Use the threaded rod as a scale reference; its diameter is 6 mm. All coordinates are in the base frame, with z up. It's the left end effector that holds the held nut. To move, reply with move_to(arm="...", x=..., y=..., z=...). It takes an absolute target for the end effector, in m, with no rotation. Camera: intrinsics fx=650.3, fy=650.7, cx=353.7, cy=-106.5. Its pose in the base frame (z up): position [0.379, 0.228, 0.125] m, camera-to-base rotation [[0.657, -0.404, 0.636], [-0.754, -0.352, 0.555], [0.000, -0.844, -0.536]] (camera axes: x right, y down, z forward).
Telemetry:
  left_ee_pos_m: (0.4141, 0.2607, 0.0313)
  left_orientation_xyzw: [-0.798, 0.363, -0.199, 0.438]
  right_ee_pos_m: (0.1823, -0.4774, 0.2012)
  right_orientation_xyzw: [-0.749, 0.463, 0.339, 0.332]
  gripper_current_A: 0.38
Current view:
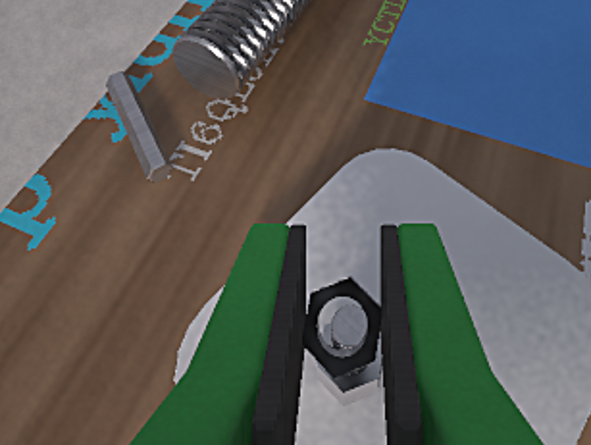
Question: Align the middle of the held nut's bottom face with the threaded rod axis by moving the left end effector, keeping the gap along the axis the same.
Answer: move_to(arm="left", x=0.4175, y=0.2624, z=0.0313)

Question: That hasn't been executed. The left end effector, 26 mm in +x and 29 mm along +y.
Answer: move_to(arm="left", x=0.4401, y=0.2897, z=0.0313)
